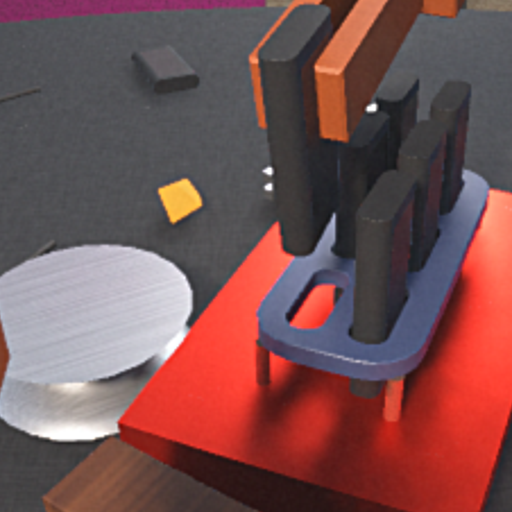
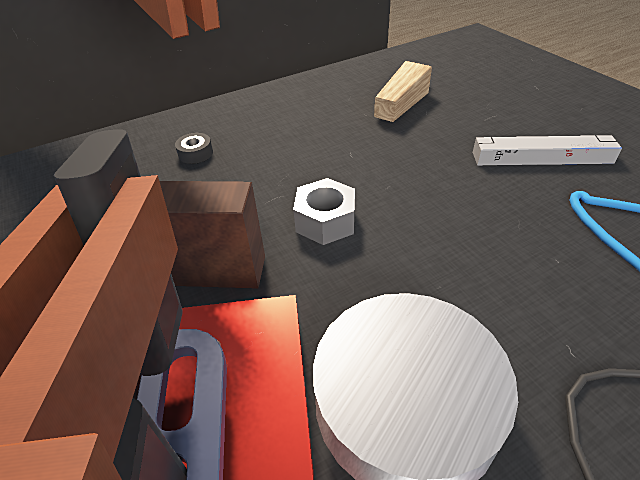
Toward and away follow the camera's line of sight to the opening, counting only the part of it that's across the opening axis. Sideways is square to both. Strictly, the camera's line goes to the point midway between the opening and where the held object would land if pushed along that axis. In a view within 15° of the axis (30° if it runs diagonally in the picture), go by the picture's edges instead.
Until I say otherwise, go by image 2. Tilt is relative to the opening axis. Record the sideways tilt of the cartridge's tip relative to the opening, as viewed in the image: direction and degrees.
Left, 5°

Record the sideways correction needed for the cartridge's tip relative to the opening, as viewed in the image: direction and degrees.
Right, 5°

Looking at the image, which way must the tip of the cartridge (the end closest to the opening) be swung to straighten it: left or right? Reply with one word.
right

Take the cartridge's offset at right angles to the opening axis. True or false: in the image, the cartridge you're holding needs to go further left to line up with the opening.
True

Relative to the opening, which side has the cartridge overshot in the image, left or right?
Right

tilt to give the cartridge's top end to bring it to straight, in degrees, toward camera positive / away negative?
+10°

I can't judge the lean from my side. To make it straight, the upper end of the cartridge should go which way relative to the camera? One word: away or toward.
toward
